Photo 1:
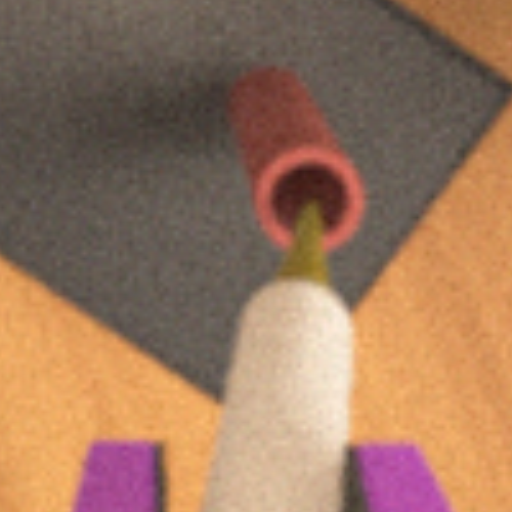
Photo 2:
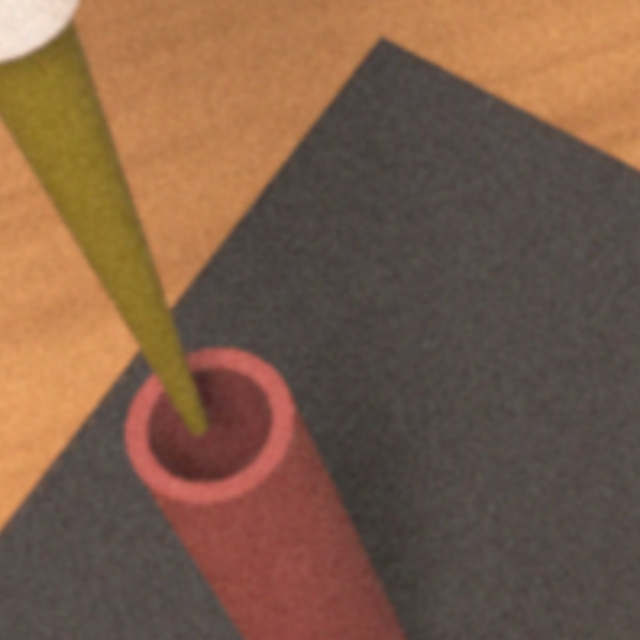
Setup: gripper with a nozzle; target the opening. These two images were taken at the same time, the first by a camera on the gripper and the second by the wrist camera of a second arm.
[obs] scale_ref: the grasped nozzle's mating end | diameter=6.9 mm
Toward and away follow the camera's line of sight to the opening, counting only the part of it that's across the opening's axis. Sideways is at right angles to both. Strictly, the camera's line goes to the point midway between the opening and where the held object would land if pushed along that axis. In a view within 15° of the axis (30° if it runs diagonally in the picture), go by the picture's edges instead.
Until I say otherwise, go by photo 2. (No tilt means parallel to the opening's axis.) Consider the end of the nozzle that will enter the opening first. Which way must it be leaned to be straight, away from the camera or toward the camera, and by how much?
Away from the camera, 7.1°
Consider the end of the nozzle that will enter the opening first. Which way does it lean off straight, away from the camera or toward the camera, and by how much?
Toward the camera, 7.1°
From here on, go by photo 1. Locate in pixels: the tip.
(311, 207)
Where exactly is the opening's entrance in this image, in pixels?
(309, 201)
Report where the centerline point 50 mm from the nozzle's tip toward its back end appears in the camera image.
(292, 358)
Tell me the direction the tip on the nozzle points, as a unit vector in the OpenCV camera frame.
[0.15, -0.16, 0.98]
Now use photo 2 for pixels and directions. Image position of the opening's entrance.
(209, 424)
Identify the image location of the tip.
(198, 426)
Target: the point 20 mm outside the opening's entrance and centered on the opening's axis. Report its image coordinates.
(133, 287)
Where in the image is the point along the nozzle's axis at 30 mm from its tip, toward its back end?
(71, 153)
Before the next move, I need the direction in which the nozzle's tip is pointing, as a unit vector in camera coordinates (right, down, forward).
[0.14, 0.48, 0.86]
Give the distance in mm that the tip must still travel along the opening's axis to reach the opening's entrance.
0.2 mm
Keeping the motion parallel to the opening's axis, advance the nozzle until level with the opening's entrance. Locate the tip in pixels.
(199, 427)
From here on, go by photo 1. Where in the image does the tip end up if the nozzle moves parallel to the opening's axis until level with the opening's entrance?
(310, 207)
